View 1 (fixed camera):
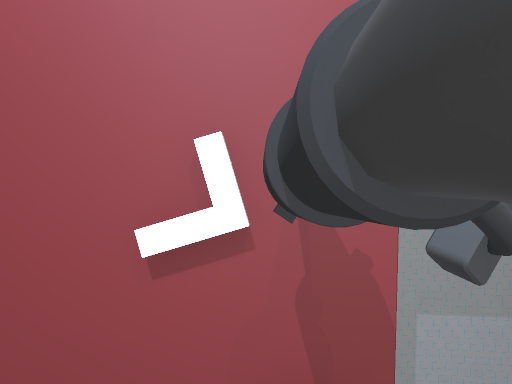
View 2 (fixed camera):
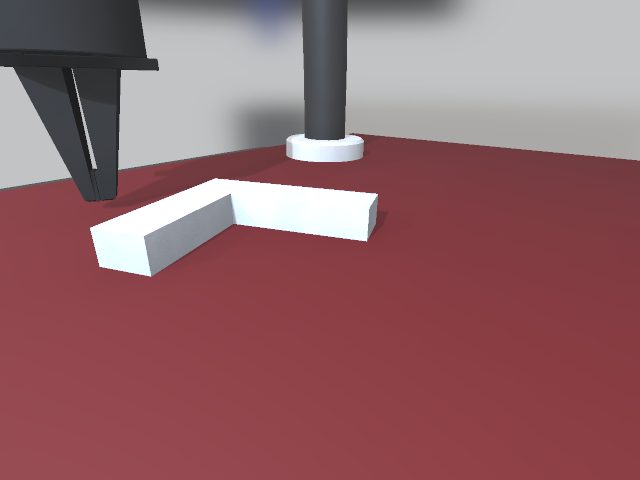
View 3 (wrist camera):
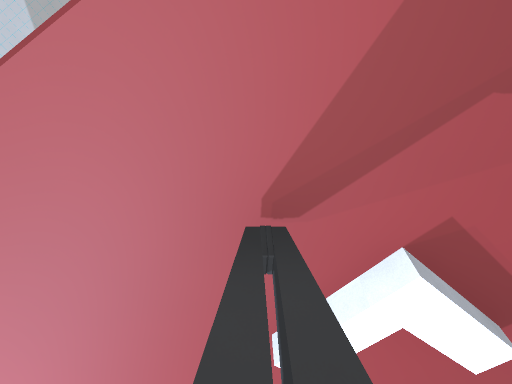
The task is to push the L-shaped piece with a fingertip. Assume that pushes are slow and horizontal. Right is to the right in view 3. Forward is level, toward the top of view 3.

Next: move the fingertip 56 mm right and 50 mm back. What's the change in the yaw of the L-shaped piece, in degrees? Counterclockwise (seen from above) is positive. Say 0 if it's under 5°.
0

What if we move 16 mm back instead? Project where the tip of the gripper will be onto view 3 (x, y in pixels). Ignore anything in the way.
[264, 259]

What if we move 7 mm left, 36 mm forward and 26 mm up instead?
[249, 199]

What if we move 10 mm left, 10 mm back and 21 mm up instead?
[241, 290]
